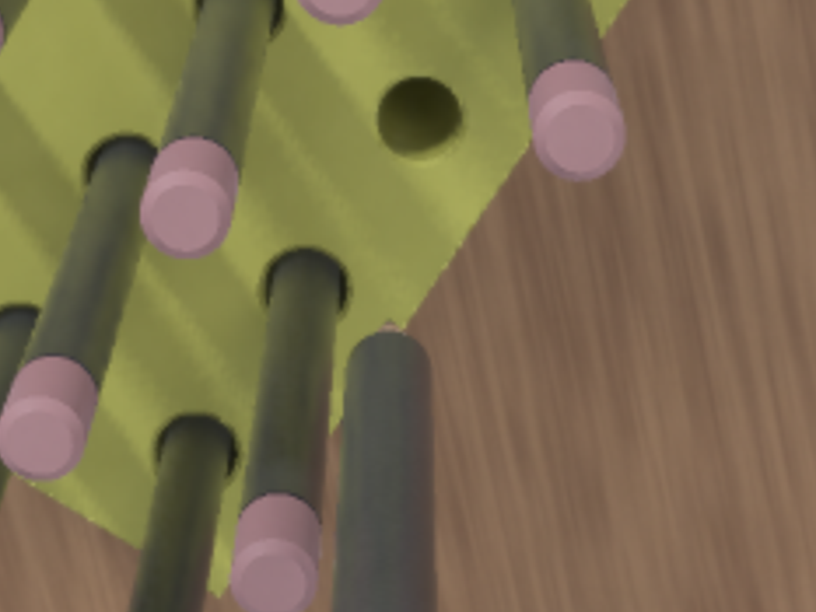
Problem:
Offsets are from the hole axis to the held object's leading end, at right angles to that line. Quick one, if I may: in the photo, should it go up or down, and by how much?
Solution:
Up, 3.6 mm

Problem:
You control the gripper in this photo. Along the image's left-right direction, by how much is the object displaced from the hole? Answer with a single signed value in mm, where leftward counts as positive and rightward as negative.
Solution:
+3.0 mm

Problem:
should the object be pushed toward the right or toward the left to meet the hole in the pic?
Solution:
toward the right

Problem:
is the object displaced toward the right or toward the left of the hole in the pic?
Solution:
toward the left
